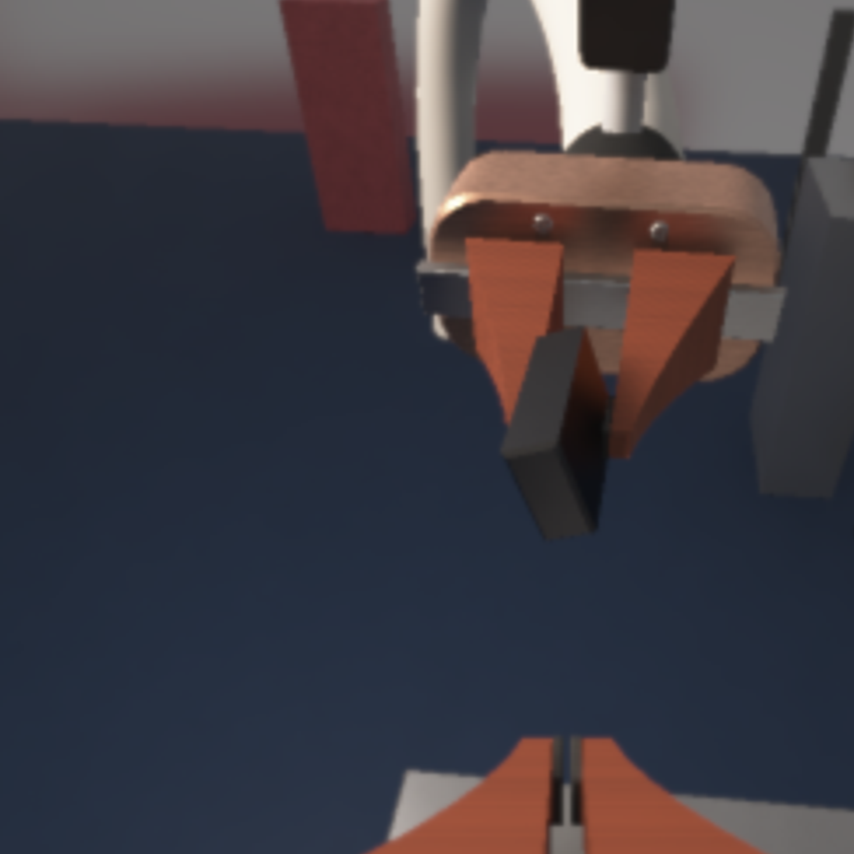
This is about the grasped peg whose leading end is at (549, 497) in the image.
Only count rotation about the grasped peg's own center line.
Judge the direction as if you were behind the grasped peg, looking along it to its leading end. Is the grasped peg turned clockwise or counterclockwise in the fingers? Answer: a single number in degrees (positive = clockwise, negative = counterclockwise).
20
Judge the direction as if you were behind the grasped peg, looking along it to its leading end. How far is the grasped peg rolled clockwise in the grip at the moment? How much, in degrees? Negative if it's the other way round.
20
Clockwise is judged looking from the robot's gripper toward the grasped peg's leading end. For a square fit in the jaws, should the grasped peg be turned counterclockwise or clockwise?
counterclockwise
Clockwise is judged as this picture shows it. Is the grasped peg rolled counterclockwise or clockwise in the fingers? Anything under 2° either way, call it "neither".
counterclockwise
